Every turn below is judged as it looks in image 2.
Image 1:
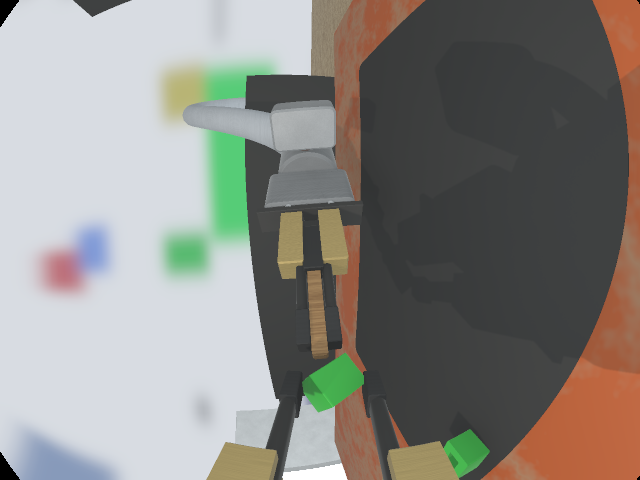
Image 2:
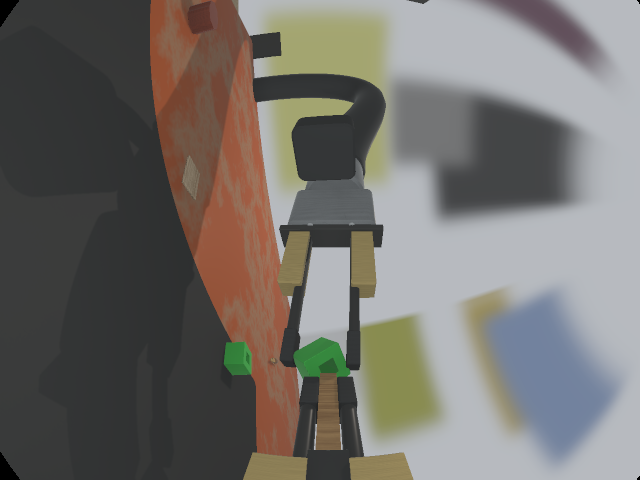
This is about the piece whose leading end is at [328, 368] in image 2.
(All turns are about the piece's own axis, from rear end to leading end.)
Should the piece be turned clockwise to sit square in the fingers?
Yes
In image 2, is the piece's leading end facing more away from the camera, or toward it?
Toward
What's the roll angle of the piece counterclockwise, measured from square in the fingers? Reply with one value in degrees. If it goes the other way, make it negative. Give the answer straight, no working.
25
